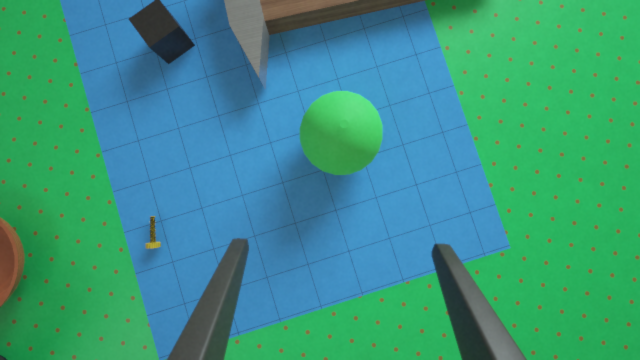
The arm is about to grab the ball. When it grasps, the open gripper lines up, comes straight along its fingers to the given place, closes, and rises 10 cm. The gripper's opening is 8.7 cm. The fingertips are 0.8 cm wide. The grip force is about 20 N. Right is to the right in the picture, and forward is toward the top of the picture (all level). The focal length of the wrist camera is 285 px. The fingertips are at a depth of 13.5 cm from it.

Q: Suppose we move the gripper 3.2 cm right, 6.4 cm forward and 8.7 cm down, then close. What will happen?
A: A finger hits the ball on the way in.

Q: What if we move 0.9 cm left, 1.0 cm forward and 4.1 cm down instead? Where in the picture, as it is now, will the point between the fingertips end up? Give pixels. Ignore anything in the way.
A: (321, 216)

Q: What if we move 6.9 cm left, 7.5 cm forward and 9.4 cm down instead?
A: (247, 132)

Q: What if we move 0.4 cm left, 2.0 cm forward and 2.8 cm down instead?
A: (329, 201)

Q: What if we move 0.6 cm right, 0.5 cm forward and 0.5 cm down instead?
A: (351, 234)
